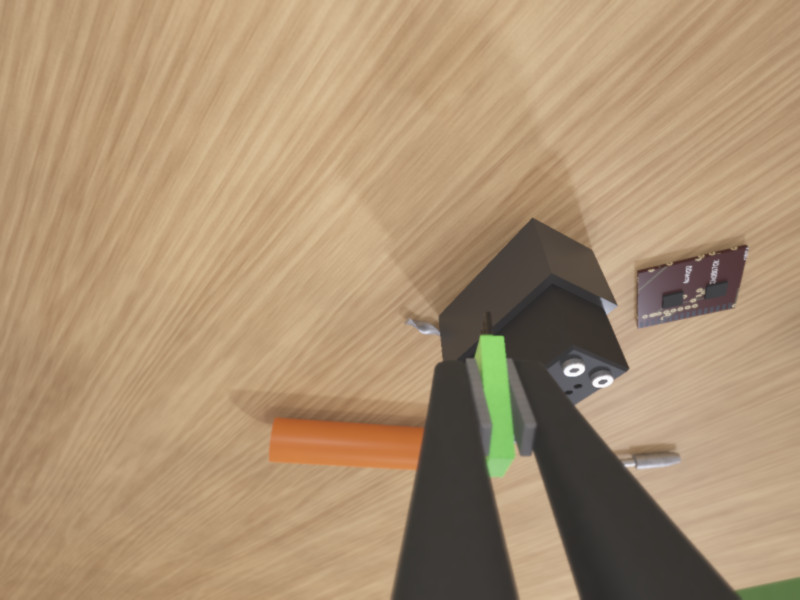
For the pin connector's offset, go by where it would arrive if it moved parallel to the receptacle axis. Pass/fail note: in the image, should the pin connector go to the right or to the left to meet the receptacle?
To the right
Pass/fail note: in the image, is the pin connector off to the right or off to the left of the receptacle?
Off to the left
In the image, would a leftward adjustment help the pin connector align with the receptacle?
No
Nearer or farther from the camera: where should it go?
farther
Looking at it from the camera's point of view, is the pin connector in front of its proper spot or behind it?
front
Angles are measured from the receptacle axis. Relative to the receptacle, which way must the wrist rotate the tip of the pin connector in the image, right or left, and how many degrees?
Left, 6 degrees
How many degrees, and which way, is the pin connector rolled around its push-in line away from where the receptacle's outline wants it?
30° counterclockwise.
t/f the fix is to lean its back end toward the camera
true
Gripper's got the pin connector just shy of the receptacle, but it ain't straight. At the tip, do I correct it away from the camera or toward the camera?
Away
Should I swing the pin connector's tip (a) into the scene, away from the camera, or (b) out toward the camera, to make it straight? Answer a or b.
a
